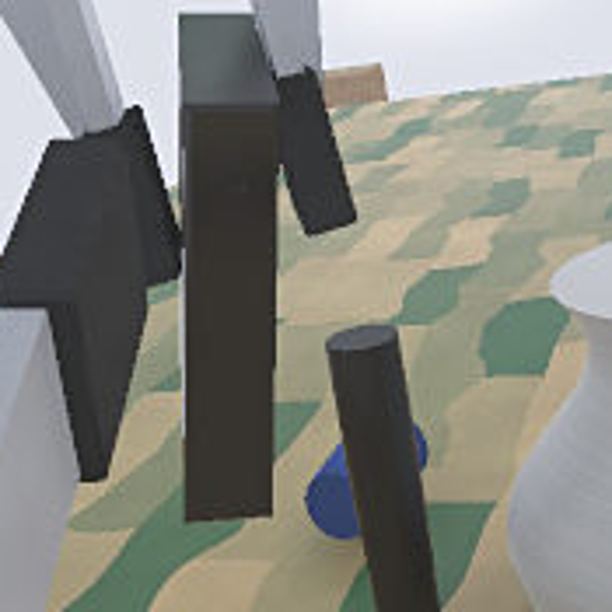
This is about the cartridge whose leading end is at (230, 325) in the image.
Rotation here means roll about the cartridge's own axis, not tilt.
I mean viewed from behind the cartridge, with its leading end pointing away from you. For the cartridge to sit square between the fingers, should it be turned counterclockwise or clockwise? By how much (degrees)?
clockwise, 16°
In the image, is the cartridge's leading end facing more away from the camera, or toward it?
toward
